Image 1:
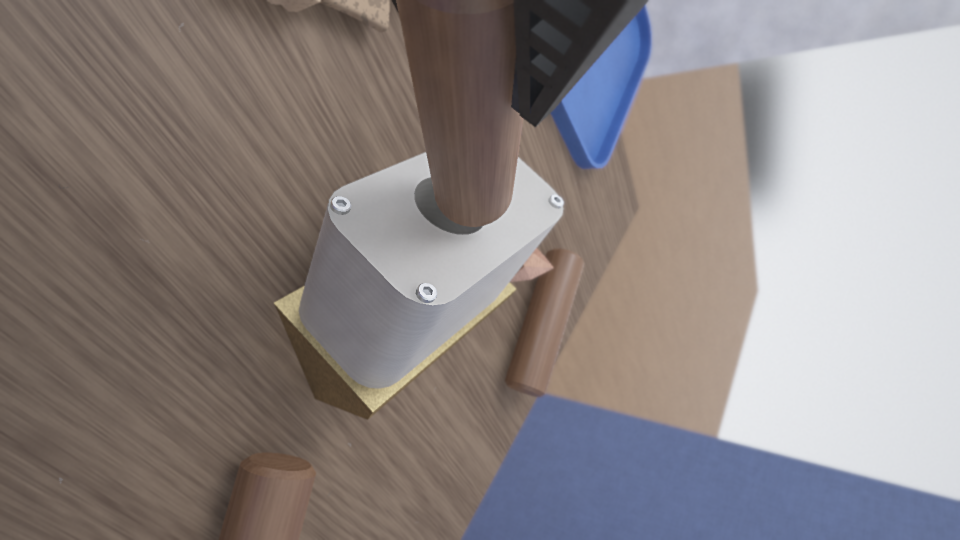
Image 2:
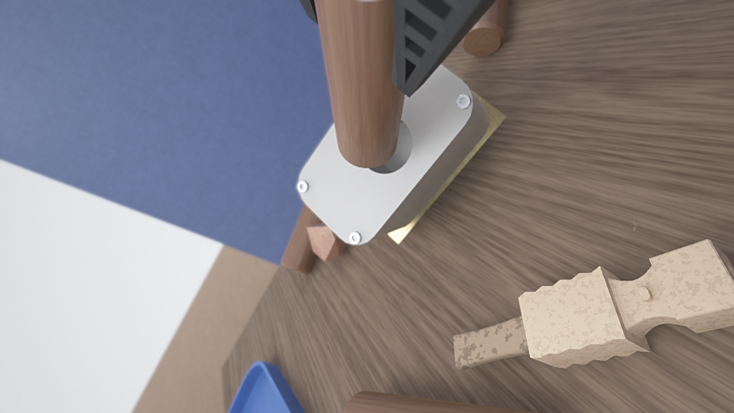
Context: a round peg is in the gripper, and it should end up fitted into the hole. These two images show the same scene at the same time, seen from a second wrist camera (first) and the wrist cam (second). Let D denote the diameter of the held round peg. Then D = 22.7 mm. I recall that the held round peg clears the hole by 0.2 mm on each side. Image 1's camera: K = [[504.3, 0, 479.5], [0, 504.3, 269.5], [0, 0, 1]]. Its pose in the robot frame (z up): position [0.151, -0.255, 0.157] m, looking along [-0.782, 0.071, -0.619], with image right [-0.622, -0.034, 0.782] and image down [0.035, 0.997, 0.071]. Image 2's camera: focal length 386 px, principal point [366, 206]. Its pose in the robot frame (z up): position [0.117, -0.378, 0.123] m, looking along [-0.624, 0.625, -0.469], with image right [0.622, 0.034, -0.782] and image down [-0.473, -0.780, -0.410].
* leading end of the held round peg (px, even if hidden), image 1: [473, 193]
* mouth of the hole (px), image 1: [451, 204]
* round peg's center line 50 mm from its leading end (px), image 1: [470, 81]
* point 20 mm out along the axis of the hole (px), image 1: [478, 155]
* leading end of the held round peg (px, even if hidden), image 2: [367, 143]
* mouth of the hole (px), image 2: [384, 144]
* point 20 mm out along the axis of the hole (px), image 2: [363, 140]
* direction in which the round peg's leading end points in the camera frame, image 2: [0.00, 0.30, 0.95]
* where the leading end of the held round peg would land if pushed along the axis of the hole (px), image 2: [374, 144]
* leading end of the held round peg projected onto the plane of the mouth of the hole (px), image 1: [464, 209]

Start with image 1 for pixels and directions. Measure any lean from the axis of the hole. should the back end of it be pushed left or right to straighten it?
right

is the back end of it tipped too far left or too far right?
left

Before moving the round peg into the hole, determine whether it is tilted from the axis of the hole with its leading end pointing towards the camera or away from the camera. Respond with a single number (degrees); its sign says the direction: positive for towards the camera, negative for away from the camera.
-29.2

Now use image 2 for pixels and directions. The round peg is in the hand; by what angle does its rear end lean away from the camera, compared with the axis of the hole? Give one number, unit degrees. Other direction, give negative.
-19.1

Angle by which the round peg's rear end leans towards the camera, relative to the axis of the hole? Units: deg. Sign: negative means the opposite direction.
19.1
